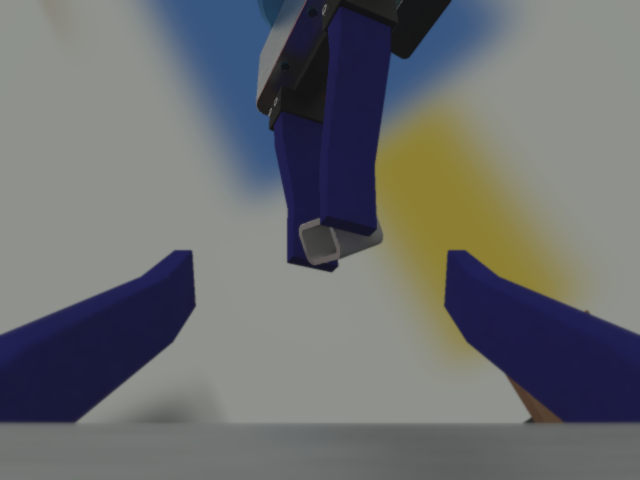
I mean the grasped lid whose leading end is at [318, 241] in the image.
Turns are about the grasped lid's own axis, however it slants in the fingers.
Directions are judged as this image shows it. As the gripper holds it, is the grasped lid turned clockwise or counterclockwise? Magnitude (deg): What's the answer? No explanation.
19 degrees clockwise
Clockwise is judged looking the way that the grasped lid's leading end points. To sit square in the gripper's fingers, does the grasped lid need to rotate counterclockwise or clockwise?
clockwise
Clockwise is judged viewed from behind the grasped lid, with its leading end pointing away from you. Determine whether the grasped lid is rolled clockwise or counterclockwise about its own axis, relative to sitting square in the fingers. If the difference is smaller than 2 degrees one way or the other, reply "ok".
counterclockwise
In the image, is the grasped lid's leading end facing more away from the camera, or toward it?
toward
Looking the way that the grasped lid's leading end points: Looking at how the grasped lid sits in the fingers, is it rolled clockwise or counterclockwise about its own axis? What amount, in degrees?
19 degrees counterclockwise
